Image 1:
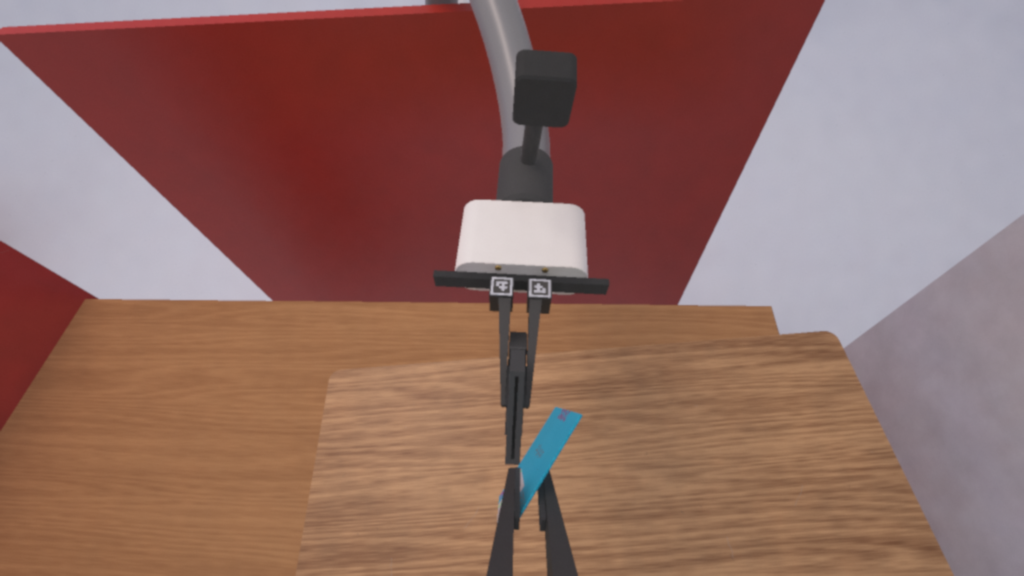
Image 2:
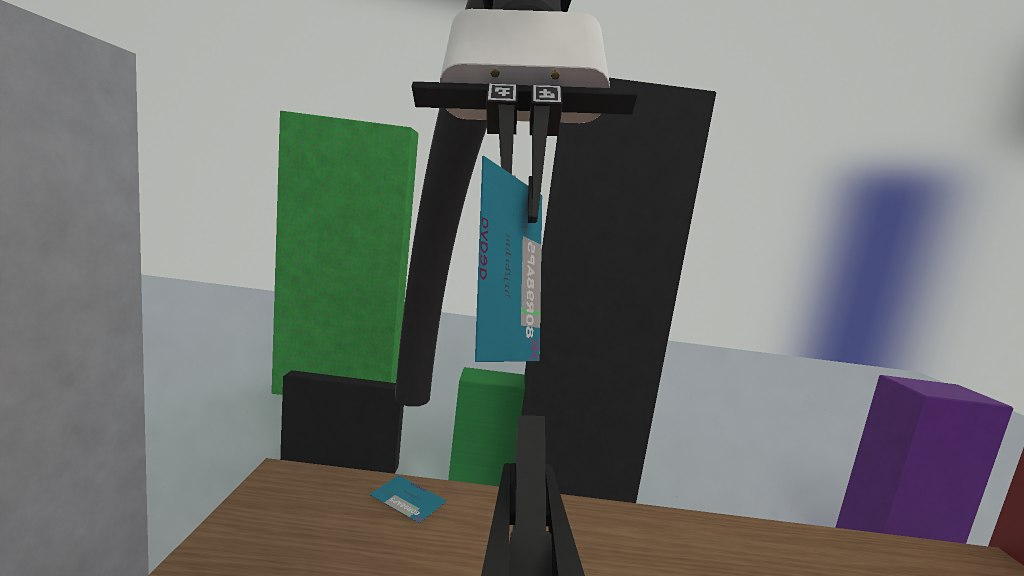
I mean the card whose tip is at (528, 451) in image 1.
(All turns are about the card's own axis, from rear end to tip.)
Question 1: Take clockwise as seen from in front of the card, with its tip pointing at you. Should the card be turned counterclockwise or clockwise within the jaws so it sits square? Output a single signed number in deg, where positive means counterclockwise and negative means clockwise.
-31
